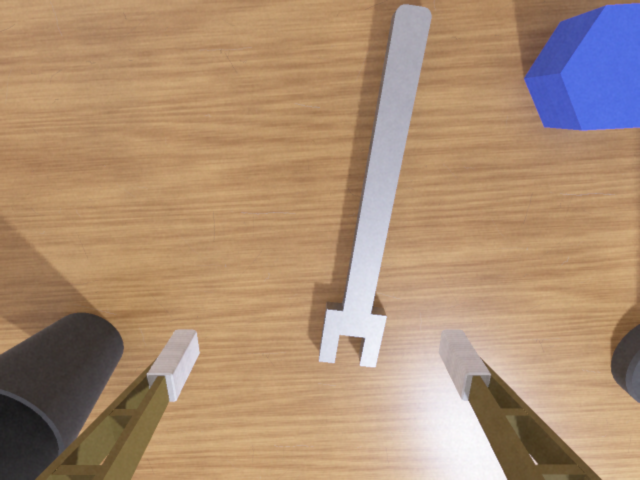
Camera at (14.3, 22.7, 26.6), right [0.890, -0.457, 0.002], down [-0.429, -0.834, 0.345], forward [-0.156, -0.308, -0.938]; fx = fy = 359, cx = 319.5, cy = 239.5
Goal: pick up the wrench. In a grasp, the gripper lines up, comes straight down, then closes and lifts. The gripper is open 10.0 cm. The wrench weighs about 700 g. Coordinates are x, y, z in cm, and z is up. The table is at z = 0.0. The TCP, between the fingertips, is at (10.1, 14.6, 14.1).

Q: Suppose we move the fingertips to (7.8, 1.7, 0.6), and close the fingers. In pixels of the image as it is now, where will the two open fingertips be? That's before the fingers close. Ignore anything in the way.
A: (306, 367) and (419, 367)

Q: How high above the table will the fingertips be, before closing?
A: 0.6 cm

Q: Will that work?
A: No.

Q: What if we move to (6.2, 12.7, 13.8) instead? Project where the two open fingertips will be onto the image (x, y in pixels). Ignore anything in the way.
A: (152, 401) and (371, 401)

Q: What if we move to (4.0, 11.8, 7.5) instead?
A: (174, 348) and (331, 348)

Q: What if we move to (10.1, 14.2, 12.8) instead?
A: (211, 330) and (433, 330)

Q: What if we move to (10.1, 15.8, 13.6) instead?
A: (186, 312) and (425, 312)
